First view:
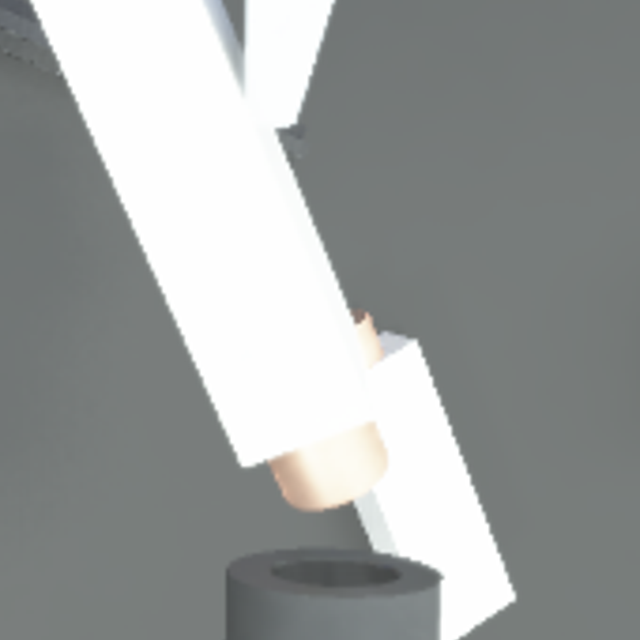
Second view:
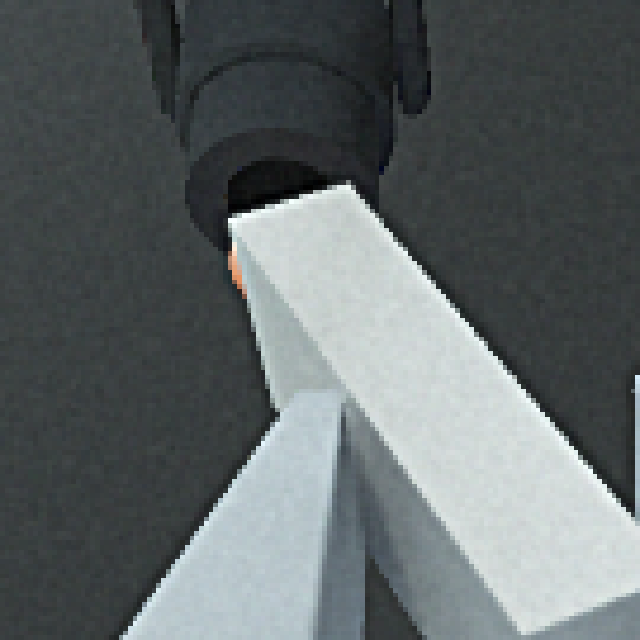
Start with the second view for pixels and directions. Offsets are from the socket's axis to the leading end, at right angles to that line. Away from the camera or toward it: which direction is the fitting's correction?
Away from the camera.
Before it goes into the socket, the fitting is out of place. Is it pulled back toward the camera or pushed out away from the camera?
Pulled back
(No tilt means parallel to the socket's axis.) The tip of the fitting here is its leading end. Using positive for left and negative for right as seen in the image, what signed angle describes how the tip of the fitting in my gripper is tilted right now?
20°
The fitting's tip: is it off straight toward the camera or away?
Away, by 20°.
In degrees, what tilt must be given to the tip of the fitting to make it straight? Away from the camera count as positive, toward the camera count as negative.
-20°
